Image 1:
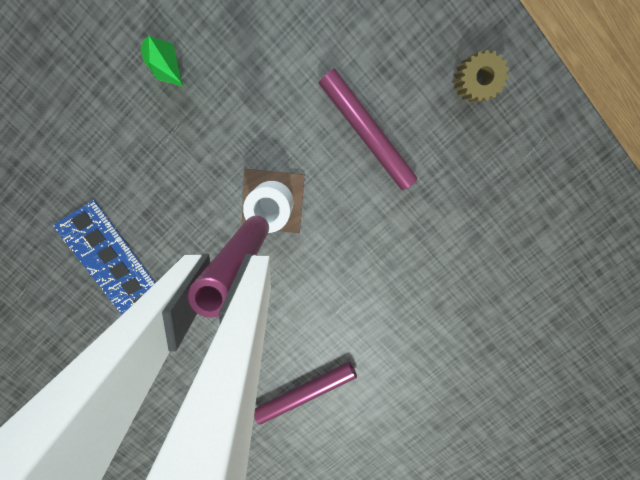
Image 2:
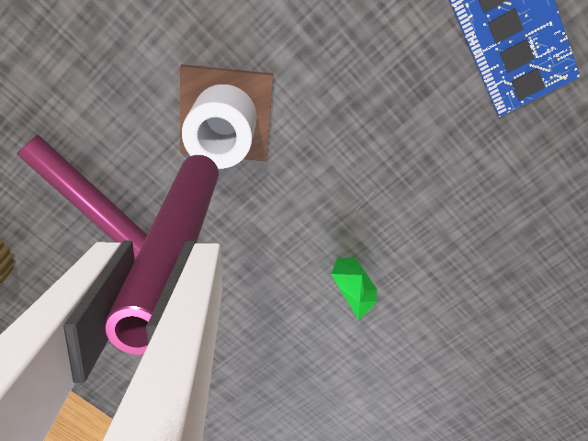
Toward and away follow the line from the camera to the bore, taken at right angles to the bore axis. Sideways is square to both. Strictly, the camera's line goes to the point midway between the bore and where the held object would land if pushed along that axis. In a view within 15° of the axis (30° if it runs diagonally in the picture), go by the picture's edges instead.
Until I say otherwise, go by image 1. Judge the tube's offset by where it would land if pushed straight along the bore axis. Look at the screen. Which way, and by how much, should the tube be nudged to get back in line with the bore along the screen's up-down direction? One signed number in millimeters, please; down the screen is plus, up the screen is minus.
-0.9 mm

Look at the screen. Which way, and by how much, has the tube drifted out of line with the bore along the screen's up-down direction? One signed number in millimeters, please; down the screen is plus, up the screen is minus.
+0.9 mm
